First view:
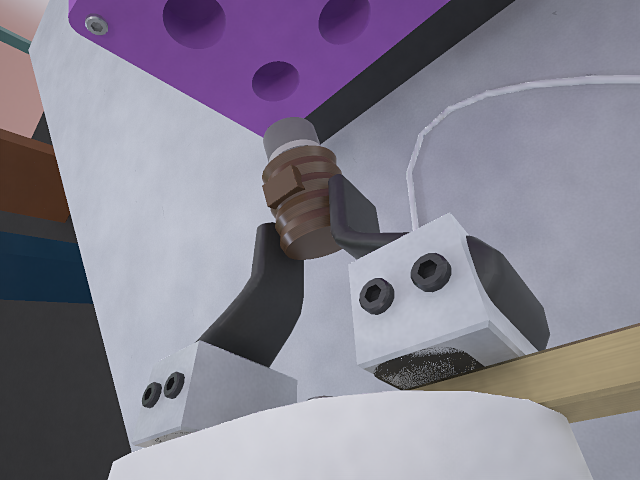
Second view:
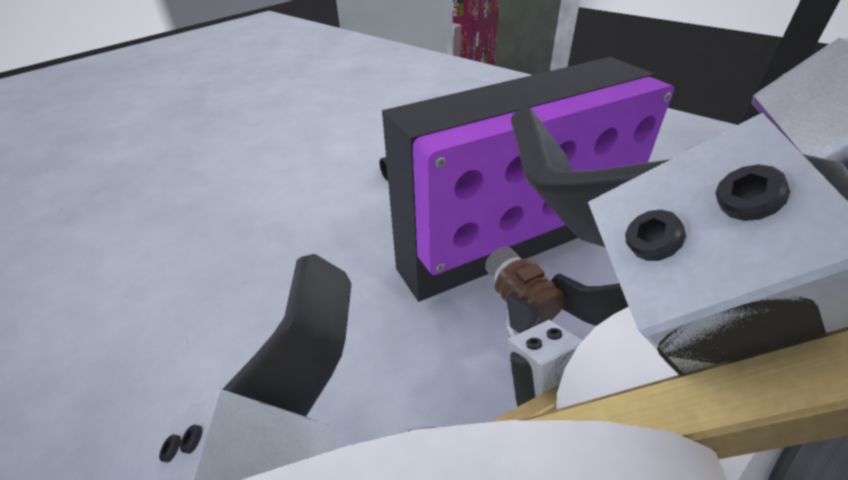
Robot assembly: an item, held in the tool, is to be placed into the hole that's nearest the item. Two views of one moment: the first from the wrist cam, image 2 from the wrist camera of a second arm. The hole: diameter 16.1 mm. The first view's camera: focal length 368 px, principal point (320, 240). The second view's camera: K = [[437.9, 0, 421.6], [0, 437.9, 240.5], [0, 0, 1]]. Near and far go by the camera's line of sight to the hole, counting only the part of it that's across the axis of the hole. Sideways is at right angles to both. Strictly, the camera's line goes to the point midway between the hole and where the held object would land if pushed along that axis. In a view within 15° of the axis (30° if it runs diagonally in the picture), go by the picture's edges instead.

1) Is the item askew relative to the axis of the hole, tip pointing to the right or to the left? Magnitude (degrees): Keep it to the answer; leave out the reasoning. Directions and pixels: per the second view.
1 deg right
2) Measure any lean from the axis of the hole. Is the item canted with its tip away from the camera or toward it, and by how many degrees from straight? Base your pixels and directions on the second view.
Tip toward the camera, 2°
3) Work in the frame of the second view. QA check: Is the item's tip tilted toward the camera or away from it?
The tip is tilted 2° toward the camera.
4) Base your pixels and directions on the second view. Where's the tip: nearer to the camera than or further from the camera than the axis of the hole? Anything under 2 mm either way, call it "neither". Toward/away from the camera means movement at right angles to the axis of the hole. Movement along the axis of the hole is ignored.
nearer
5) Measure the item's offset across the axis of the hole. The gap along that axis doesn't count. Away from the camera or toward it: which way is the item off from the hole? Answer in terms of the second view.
toward
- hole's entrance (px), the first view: (276, 82)
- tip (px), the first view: (288, 135)
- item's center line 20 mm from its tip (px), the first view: (306, 192)
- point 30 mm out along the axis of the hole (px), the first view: (296, 153)
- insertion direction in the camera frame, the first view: [-0.26, -0.88, 0.40]
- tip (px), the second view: (498, 259)
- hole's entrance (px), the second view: (466, 235)
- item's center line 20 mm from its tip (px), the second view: (524, 287)
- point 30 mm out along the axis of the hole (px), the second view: (499, 271)
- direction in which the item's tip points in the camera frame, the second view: [-0.45, -0.61, 0.65]
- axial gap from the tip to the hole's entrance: 26.3 mm
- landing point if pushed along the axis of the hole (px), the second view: (469, 228)
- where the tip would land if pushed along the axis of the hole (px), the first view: (270, 72)
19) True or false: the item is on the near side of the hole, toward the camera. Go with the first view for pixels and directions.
True
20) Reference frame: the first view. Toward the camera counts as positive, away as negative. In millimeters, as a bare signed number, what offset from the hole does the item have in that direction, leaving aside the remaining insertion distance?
4.3
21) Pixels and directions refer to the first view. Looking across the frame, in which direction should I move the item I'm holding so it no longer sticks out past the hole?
To the right.
